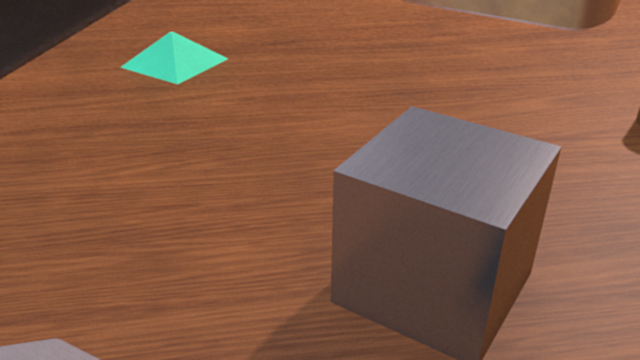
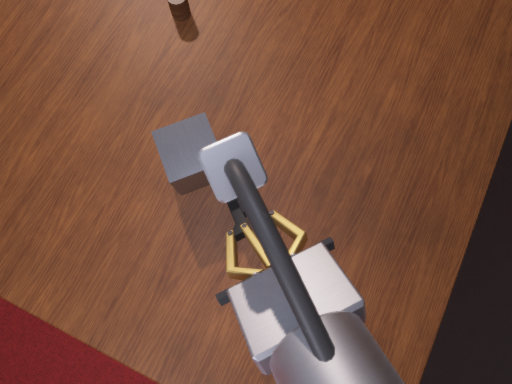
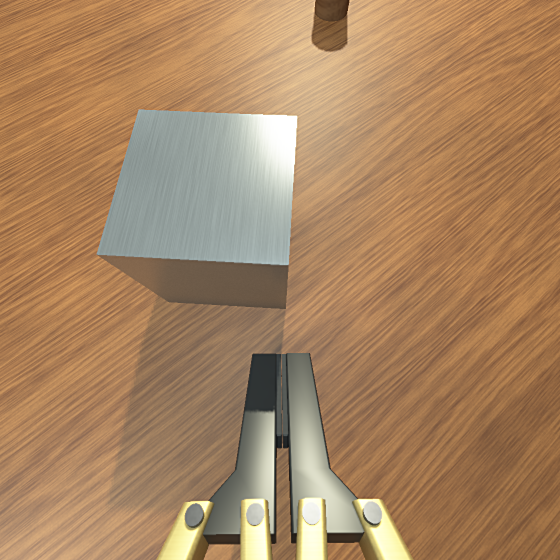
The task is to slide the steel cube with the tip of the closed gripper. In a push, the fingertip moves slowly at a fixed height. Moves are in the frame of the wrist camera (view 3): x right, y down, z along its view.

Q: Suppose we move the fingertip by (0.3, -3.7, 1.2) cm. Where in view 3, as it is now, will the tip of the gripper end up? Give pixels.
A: (286, 272)

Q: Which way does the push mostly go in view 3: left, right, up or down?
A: up

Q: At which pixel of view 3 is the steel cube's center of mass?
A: (222, 223)

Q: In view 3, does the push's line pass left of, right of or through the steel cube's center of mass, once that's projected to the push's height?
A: Right of it

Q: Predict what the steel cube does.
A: It slides, and turns counterclockwise by about 15° (seen from above).

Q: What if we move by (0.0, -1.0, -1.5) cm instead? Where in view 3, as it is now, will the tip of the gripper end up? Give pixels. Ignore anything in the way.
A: (281, 343)

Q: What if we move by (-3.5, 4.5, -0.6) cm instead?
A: (192, 479)
